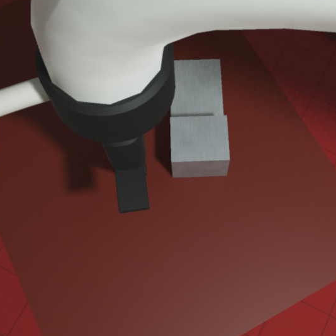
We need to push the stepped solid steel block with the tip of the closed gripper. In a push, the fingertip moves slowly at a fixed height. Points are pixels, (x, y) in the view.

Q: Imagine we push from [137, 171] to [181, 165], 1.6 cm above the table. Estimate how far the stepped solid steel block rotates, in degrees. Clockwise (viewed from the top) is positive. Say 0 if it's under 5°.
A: -12
